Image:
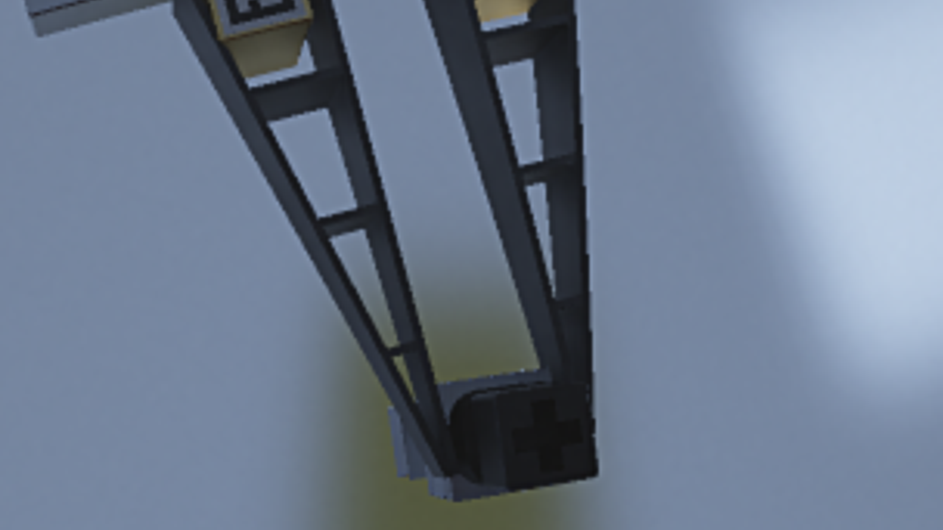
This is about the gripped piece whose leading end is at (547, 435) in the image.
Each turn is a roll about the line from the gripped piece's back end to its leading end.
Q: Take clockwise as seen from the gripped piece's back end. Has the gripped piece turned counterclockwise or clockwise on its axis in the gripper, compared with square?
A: Counterclockwise

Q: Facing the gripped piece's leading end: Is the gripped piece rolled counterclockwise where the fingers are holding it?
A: No
